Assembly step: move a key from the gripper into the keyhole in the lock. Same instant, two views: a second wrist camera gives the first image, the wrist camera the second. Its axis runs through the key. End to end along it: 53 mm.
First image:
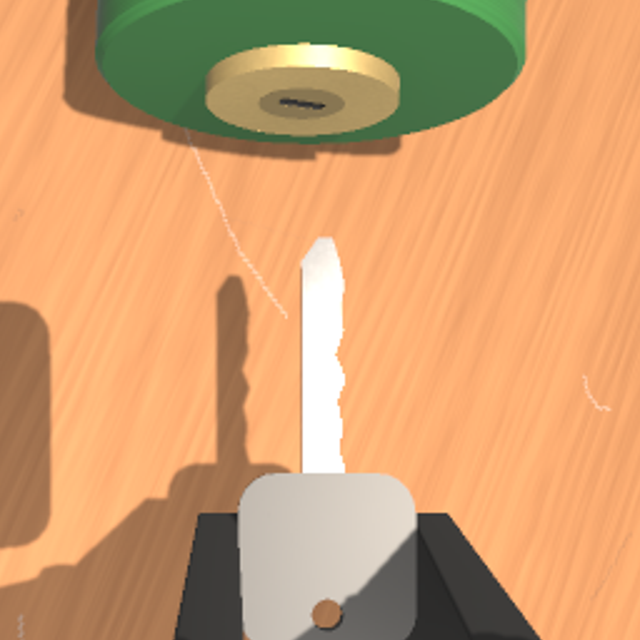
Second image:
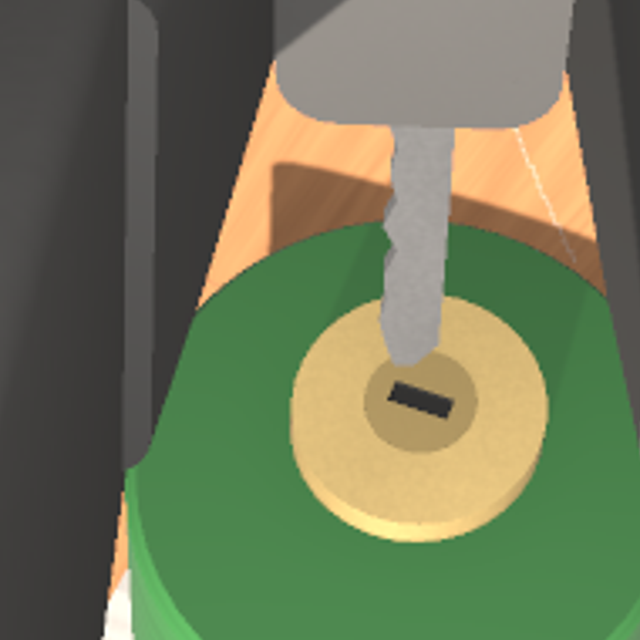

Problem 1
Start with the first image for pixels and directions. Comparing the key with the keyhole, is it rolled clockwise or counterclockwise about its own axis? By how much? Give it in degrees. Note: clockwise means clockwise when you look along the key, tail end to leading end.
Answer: counterclockwise, 18°
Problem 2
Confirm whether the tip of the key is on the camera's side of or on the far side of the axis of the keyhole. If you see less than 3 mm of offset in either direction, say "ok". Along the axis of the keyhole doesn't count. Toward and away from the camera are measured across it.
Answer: camera's side
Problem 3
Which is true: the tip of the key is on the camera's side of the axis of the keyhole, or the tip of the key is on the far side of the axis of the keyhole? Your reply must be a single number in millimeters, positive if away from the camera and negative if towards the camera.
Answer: -10.3
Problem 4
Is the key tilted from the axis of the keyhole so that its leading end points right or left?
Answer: left
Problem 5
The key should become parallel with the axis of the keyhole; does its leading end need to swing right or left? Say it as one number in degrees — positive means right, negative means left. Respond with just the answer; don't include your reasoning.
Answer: 2
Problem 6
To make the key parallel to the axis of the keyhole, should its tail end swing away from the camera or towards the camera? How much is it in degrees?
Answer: towards, 1°
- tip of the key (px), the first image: (324, 239)
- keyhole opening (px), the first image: (301, 103)
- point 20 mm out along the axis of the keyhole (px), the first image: (297, 244)
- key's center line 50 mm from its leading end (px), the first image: (326, 628)
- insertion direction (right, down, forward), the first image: [0.03, -1.00, 0.06]
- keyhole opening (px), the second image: (421, 400)
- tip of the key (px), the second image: (404, 356)
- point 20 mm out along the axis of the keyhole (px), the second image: (436, 274)
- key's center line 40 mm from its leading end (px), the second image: (424, 21)
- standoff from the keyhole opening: 21.6 mm
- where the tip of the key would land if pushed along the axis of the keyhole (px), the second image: (389, 495)
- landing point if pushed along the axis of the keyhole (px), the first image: (329, 75)
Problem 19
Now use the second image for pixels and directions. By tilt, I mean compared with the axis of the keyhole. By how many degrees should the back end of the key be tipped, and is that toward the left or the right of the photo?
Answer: 2°, toward the right.
